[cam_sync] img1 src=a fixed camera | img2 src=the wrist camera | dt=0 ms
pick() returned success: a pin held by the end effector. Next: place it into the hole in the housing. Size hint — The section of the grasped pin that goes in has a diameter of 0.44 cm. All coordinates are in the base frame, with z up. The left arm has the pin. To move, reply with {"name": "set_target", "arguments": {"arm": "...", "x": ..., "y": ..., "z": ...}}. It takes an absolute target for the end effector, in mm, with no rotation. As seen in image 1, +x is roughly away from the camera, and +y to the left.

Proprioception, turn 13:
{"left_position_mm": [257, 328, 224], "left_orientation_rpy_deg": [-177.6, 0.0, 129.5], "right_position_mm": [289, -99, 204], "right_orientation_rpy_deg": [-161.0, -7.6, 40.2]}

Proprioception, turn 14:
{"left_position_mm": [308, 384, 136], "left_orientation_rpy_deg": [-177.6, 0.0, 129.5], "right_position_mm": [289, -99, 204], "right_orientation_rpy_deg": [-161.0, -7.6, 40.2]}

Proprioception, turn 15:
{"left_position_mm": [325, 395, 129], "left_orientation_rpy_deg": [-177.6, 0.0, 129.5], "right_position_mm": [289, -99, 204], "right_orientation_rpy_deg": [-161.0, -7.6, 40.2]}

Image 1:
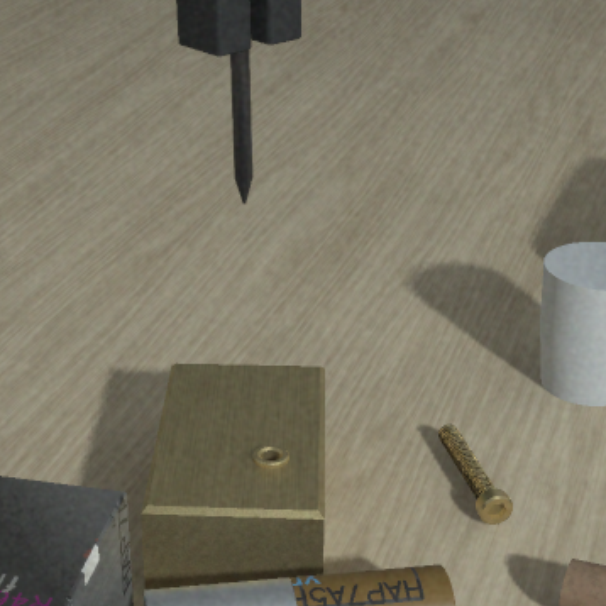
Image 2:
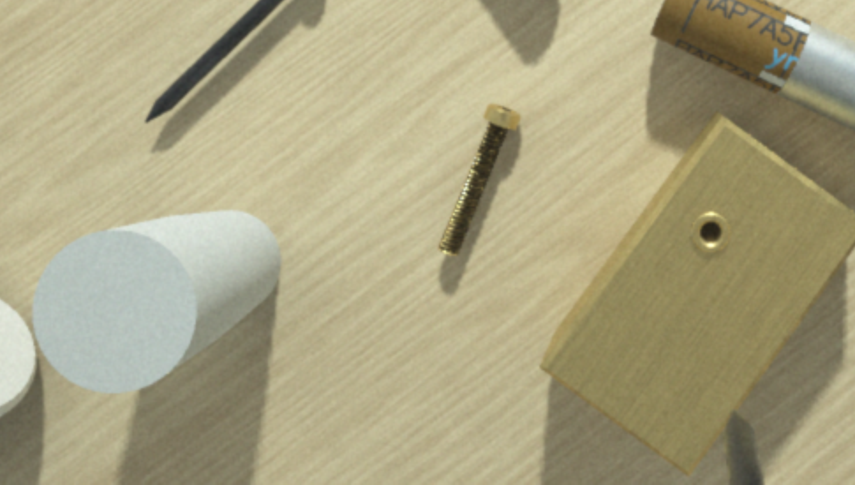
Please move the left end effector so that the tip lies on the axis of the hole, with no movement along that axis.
{"name": "set_target", "arguments": {"arm": "left", "x": 315, "y": 388, "z": 129}}

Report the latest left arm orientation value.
[-177.6, 0.0, 129.5]
